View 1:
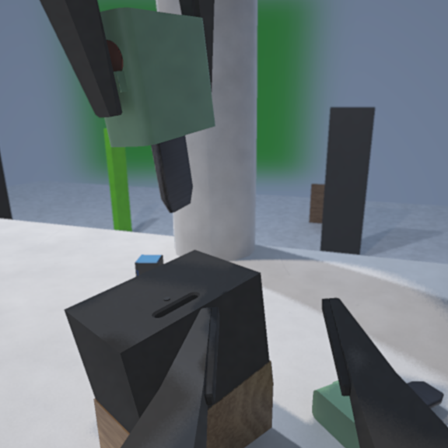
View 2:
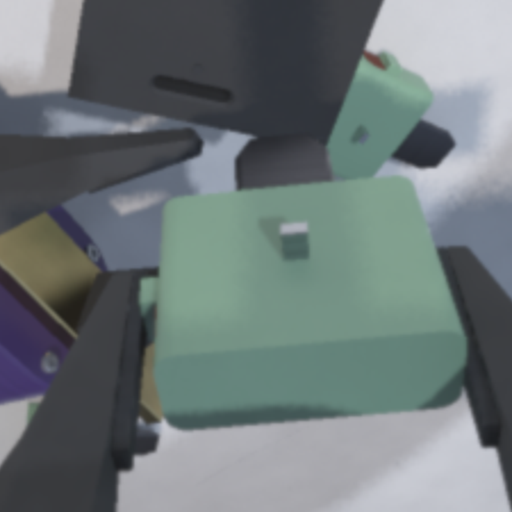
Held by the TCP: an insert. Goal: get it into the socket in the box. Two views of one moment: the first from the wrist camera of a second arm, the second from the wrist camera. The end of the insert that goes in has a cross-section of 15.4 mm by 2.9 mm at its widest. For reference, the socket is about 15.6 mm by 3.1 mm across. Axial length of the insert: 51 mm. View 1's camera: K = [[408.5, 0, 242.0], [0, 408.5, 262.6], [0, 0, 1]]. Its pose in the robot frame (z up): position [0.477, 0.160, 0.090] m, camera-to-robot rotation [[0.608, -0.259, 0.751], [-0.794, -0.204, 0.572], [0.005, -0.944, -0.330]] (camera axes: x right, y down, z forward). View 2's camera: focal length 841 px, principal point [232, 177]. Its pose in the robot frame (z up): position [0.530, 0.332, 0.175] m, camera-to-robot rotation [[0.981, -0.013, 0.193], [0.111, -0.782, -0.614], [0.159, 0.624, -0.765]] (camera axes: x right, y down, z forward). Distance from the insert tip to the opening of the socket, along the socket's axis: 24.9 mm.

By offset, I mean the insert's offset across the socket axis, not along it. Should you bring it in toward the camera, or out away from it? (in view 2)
Out away from it

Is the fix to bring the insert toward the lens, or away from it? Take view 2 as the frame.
Away from the lens, 5.3 mm.

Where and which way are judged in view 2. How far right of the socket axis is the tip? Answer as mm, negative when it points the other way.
+15.5

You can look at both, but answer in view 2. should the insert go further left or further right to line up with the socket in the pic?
further left

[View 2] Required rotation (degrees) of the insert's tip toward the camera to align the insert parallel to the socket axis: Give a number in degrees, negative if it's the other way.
0

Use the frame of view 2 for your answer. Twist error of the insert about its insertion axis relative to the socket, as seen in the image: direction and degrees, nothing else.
counterclockwise 20°

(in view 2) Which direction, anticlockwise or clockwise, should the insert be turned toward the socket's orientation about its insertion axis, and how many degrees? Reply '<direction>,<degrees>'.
clockwise,20

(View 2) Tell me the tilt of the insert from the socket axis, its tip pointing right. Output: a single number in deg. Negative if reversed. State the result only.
-1
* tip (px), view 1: [180, 207]
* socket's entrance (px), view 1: [176, 304]
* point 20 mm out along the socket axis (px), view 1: [163, 243]
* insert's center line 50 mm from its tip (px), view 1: [149, 21]
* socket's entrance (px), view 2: [192, 91]
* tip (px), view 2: [279, 140]
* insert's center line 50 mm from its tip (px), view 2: [309, 377]
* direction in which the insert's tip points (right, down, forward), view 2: [-0.03, -0.60, 0.80]
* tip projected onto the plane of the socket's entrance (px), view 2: [272, 66]
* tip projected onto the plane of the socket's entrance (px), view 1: [193, 278]

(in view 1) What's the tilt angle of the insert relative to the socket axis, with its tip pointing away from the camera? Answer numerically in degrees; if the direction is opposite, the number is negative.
-1
